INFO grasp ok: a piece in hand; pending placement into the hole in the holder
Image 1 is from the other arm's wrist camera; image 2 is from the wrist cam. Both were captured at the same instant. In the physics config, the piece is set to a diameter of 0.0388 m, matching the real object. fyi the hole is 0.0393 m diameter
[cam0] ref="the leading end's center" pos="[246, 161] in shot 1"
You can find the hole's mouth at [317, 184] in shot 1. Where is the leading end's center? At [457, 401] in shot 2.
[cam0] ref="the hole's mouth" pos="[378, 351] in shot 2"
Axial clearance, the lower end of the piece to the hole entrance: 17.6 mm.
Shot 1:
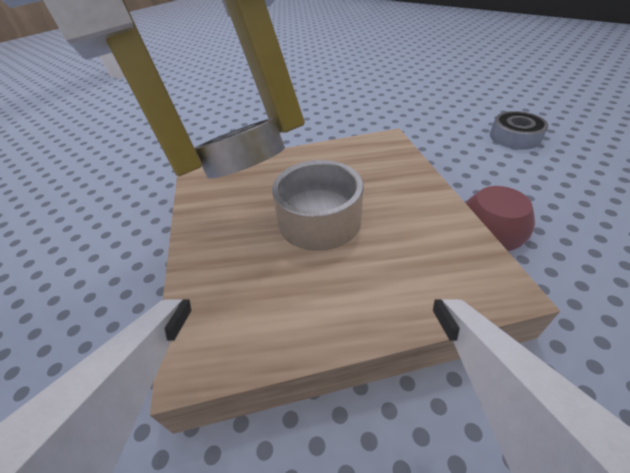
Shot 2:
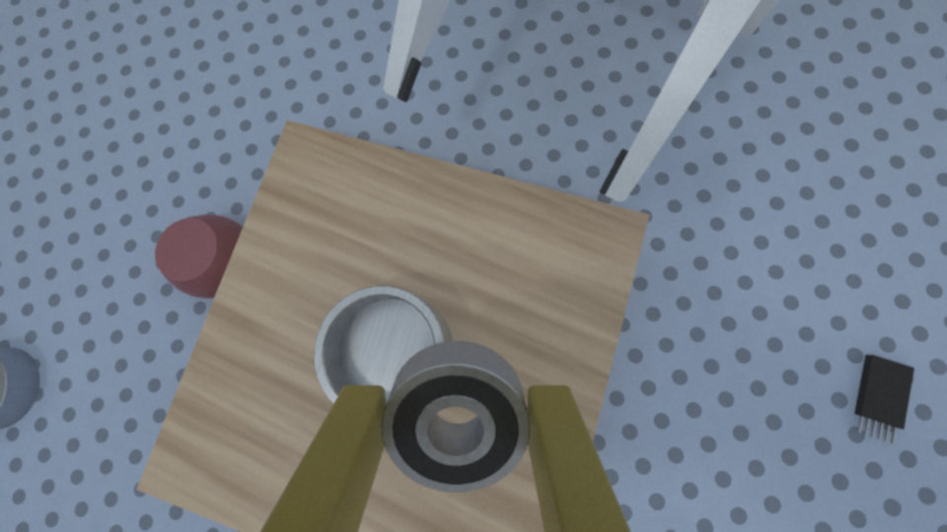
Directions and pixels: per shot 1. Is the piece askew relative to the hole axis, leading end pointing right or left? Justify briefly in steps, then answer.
Leading end at [246, 161]
10 mm back along its center line: [237, 140]
If it were straight, that would be at [241, 142]
The difference has a component of 4.8 px left
At about 2.23 px/mm, that's 4.8 / 2.23 = 2.2 mm
Its tail end leans asin(2.2 / 10) = 13° that way, so its leading end points right
So: right
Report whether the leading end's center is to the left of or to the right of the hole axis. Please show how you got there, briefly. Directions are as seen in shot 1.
Leading end at [246, 161], hole at [317, 184]
Gap along the axis ≈ 17.6 mm
Pushed straight in, it lands at [253, 191]
Its miss has a component of 64.4 px left
Scale that way ≈ 1.97 px/mm
Offset = 64.4 / 1.97 = 32.7 mm
So: left
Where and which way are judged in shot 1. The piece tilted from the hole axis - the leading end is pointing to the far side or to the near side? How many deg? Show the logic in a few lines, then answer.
If it were straight, the piece would be seen about 59° from end-on
It's seen about 82° from end-on
Its tail end leans 82 - 59 = 23° to the far side, so its leading end points to the near side
So: 23° to the near side
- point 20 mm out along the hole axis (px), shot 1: [315, 150]
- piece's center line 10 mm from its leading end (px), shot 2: [456, 422]
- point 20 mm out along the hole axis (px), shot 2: [358, 353]
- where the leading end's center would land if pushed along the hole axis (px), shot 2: [463, 393]
